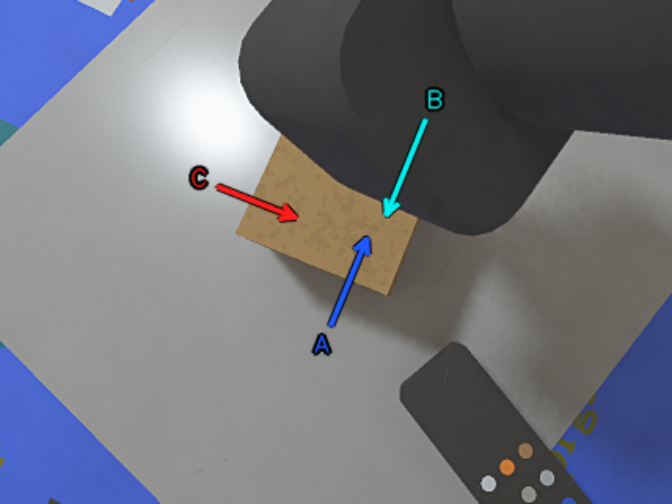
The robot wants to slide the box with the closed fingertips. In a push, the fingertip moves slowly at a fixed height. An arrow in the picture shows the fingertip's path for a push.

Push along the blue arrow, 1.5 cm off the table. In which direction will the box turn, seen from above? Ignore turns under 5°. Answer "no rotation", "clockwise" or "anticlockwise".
anticlockwise
